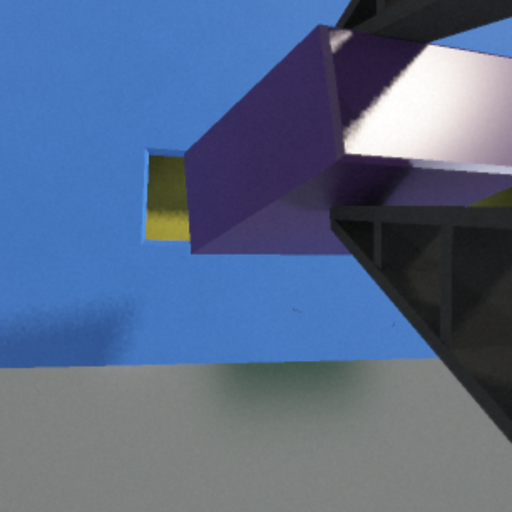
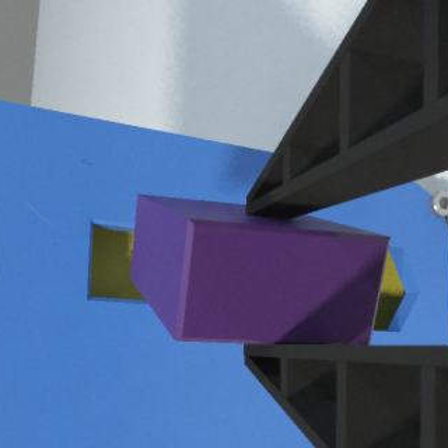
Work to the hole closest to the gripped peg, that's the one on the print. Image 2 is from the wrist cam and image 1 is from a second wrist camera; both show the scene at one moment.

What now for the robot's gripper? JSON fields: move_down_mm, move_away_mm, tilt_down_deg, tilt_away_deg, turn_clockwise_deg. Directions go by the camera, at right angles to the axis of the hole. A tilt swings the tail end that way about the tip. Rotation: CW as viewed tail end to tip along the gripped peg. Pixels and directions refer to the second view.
{"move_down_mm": 1.2, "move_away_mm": -0.4, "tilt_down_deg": -12, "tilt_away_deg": 15, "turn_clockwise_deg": 2}
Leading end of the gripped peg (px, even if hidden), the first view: x=268, y=207
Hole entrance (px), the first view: x=221, y=200
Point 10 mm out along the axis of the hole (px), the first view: x=236, y=199
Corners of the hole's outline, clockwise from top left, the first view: x=149, y=152, x=293, y=162, x=289, y=244, x=145, y=240
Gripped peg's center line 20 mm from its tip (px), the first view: x=339, y=162
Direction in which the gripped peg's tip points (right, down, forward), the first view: [-0.45, 0.29, 0.84]
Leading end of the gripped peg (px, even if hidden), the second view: x=205, y=242
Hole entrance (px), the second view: x=153, y=265
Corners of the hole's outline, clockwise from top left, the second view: x=94, y=222, x=210, y=236, x=207, y=305, x=90, y=296
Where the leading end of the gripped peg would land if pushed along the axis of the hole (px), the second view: x=153, y=259
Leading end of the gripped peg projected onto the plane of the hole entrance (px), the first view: x=221, y=206
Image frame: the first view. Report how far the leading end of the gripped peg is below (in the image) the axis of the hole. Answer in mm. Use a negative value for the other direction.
+1.2
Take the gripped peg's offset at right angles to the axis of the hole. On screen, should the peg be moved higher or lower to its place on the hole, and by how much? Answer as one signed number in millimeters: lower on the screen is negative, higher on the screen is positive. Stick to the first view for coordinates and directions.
+1.2 mm
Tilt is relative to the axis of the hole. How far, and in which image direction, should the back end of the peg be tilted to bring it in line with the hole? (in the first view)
9° to the left
